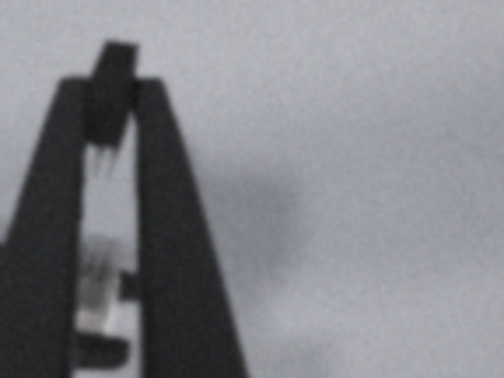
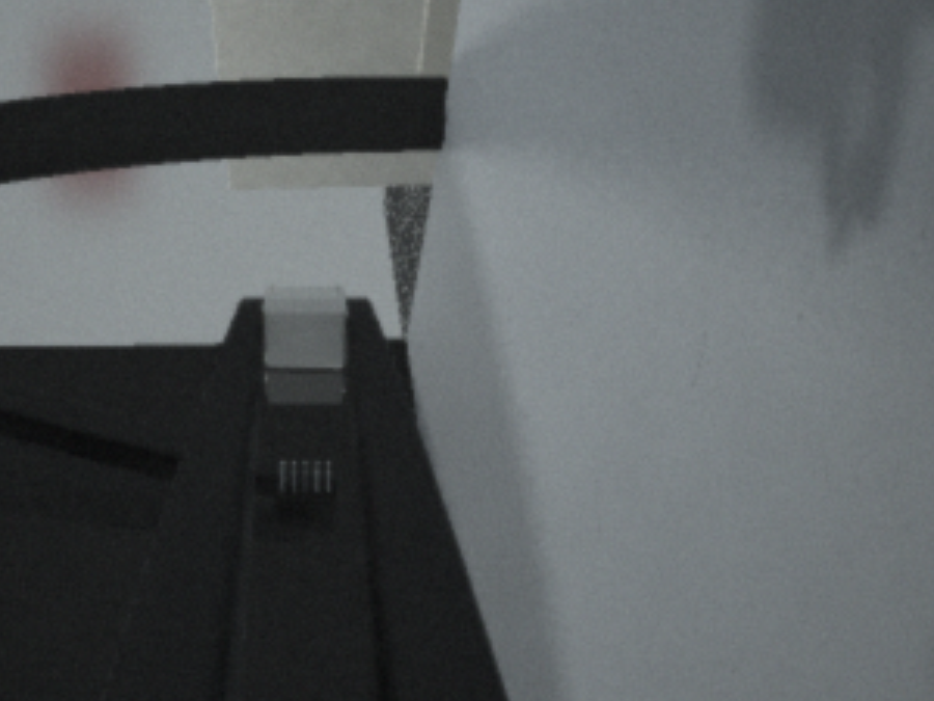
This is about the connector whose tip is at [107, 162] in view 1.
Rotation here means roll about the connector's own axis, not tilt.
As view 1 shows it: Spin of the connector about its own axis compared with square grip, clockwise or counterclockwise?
Clockwise
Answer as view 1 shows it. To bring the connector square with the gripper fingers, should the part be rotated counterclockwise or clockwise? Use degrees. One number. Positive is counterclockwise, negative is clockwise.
10
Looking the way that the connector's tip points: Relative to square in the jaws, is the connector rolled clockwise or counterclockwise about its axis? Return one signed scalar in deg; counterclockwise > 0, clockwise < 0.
-10
